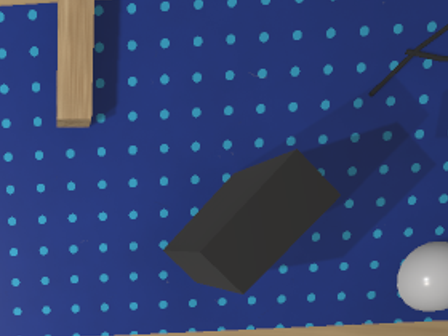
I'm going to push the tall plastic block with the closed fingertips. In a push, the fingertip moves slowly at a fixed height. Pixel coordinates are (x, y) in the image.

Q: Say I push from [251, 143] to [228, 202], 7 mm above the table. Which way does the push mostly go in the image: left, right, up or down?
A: down

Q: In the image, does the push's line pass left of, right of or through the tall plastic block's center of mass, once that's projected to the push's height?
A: Through it

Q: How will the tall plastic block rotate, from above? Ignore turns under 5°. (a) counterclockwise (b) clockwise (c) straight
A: c
